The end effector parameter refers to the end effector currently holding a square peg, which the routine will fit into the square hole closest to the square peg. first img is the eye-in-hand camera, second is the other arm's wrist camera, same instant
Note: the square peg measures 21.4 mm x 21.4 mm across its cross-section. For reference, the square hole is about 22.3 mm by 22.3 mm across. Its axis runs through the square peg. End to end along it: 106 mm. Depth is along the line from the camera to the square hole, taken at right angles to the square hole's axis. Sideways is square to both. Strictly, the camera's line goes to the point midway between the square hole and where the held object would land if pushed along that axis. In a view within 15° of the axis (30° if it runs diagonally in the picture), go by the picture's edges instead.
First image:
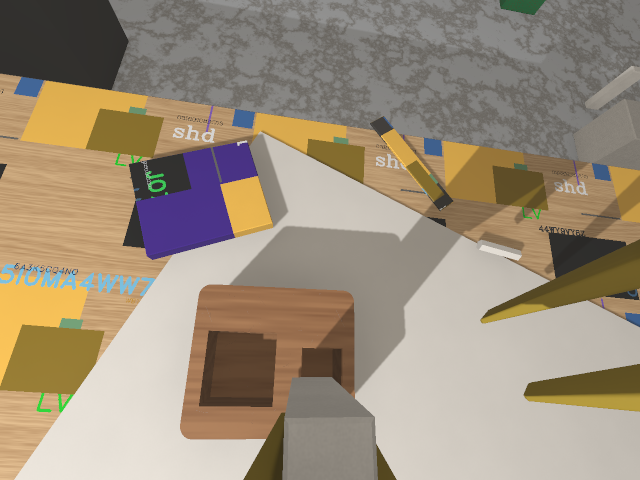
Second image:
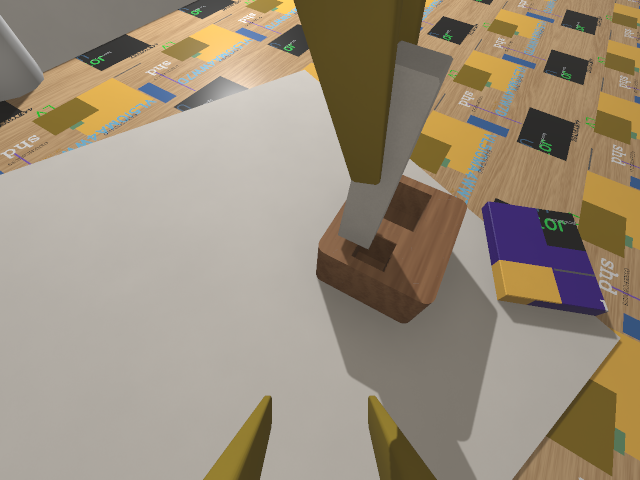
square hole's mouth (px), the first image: [321, 369]
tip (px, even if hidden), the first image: [311, 398]
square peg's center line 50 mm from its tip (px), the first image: [316, 418]
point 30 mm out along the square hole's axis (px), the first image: [330, 374]
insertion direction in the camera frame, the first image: [-0.13, 0.30, 0.94]
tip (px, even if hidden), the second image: [358, 231]
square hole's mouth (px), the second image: [374, 249]
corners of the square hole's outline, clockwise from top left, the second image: [365, 229], [396, 244], [383, 271], [351, 255]
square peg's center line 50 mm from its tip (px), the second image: [378, 175]
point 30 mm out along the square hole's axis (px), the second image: [385, 223]
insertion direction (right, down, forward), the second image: [-0.05, 0.51, 0.86]
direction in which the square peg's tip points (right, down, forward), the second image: [-0.09, 0.55, 0.83]
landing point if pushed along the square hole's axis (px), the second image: [358, 233]
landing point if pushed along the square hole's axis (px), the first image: [311, 397]

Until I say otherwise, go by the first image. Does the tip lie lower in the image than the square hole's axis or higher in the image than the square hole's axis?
lower

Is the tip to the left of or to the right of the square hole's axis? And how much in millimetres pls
left, 6.0 mm

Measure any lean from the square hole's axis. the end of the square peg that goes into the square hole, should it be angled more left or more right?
left

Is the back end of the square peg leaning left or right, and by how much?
Left, 4°

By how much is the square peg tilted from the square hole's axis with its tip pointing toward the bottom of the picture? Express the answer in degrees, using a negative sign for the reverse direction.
1

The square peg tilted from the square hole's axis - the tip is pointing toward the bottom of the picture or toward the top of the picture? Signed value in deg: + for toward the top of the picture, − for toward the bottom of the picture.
-1

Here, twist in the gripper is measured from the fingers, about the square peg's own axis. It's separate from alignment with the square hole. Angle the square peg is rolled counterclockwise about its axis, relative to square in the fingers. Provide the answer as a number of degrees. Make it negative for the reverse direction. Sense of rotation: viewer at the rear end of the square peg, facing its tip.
0

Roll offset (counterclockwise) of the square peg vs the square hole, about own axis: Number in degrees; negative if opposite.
2
